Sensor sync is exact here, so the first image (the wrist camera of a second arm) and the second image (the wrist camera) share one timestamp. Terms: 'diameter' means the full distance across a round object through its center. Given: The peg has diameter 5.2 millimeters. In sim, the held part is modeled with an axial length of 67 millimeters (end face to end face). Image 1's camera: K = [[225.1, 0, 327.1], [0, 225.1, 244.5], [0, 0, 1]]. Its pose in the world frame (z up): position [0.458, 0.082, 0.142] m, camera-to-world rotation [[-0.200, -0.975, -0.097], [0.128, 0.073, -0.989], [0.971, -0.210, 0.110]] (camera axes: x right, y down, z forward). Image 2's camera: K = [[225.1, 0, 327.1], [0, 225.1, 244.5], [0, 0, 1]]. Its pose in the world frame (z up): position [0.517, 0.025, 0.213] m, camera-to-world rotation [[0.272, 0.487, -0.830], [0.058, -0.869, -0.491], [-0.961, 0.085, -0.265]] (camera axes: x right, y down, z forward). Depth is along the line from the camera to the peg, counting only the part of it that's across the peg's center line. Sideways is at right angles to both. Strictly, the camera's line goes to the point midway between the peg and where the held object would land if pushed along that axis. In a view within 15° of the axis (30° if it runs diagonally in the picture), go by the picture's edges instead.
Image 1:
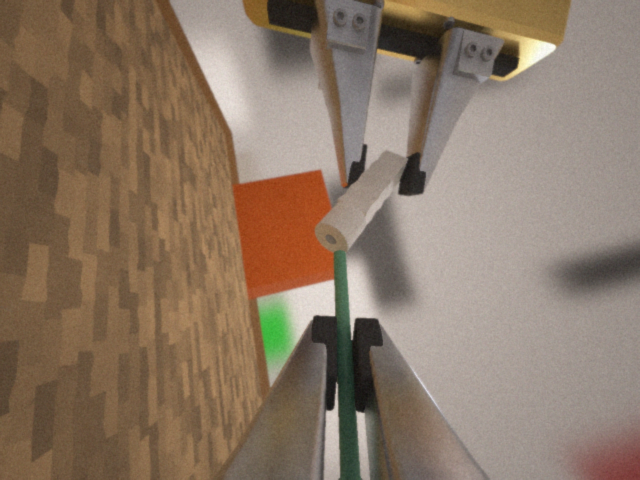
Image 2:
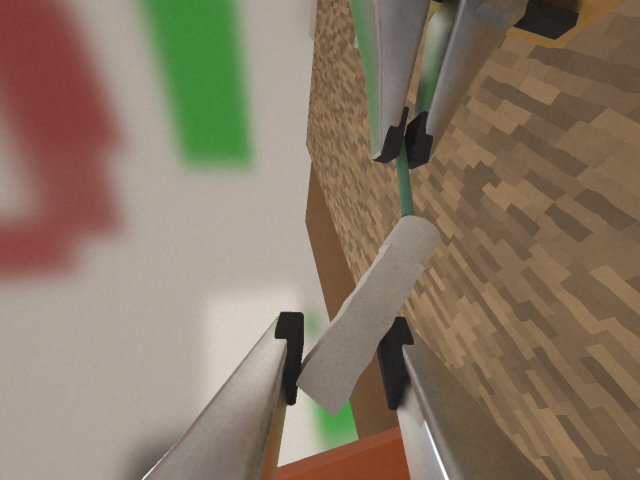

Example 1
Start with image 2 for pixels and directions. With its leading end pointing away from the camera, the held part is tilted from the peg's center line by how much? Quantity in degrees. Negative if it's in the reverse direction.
16
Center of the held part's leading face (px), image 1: (330, 239)
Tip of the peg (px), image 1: (339, 253)
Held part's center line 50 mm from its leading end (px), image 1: (381, 179)
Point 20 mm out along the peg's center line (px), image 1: (337, 215)
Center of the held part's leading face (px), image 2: (418, 230)
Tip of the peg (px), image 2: (407, 216)
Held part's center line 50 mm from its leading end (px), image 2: (346, 341)
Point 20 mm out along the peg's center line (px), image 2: (413, 263)
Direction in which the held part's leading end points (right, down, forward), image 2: [0.60, -0.73, 0.34]
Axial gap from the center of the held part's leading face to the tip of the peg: 6.4 mm
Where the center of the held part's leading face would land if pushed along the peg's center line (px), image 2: (416, 216)
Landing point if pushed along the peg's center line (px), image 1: (331, 252)
